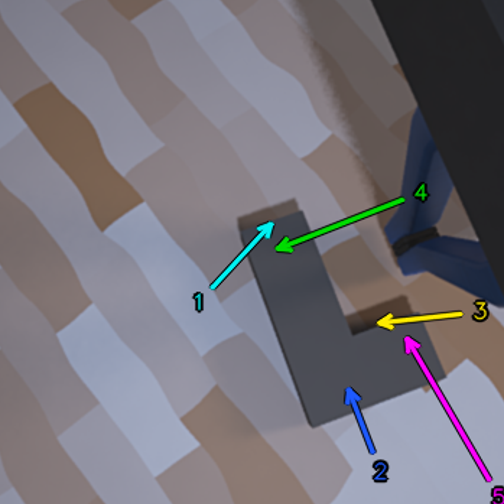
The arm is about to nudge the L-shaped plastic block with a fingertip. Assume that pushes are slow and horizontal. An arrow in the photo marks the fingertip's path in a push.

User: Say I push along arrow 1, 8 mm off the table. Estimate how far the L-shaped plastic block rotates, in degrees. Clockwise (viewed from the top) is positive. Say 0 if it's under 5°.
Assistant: 21
